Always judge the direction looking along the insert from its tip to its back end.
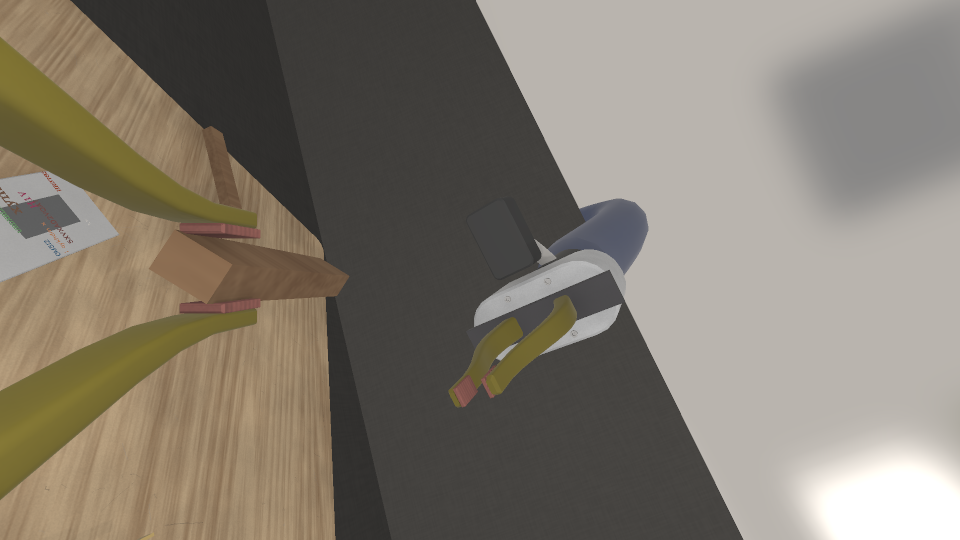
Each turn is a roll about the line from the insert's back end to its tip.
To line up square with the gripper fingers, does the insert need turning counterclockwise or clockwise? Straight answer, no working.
clockwise
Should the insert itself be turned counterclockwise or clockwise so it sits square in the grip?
clockwise
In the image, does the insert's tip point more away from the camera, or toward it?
away
